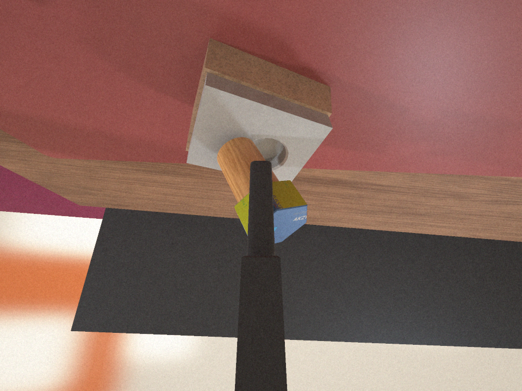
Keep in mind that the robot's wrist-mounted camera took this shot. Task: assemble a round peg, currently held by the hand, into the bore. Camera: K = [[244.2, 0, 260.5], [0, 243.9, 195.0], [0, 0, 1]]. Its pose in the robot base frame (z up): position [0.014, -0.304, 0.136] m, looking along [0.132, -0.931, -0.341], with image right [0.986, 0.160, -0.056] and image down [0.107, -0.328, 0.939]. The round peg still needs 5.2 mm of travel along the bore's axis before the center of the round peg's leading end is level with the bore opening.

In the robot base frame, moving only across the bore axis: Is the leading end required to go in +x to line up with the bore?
Yes
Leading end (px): [236, 154]
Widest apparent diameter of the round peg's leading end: 41 px
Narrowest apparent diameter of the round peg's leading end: 29 px

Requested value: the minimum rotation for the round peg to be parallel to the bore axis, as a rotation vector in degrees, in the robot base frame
[3, -20, 6]
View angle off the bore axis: 44.2°

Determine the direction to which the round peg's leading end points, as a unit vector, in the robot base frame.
[-0.42, -0.33, -0.84]
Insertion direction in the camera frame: [-0.07, -0.80, 0.60]
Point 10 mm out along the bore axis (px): [266, 166]
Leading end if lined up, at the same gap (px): [265, 161]
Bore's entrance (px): [264, 156]

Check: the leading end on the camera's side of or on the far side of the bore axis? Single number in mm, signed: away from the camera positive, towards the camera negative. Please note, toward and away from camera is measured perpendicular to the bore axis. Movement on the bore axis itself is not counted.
-9
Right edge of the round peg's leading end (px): [255, 148]
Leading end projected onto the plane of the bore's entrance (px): [236, 149]
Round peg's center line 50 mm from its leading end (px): [269, 210]
